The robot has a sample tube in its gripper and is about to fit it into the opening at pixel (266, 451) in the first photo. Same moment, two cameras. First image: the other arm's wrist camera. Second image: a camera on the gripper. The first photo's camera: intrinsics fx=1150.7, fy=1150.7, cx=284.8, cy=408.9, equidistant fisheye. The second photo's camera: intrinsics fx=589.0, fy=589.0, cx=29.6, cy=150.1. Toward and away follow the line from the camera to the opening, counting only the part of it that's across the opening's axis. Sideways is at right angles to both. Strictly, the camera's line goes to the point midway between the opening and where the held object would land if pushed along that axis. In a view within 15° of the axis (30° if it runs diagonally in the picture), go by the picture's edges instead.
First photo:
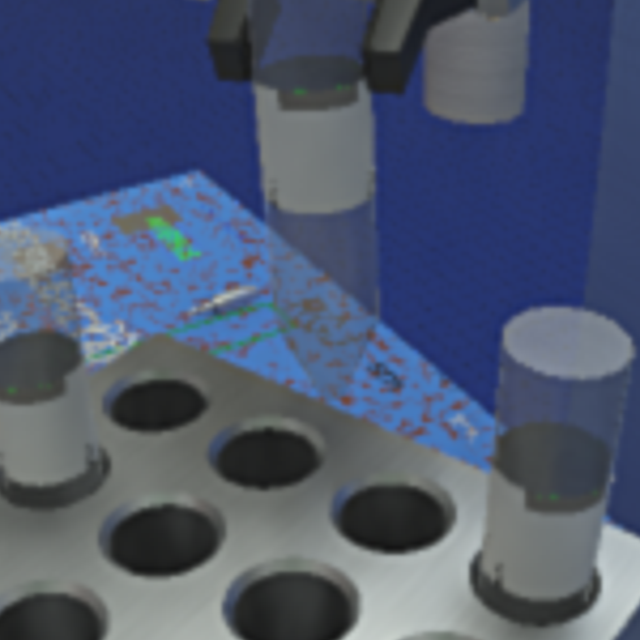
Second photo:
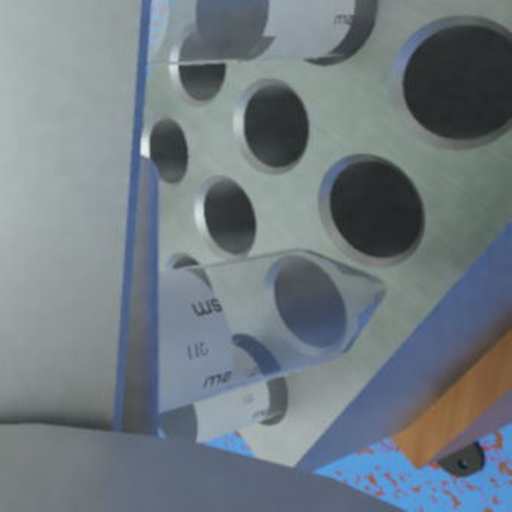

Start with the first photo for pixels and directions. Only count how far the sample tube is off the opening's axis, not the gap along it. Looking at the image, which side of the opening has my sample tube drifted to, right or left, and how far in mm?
Right, 15.9 mm
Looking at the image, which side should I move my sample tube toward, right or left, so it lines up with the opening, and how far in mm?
Left, 15.9 mm
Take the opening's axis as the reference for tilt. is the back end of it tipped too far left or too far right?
left
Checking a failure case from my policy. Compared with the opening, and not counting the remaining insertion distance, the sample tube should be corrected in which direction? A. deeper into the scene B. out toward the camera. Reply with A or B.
B
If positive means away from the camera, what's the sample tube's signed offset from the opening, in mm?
+7.8 mm
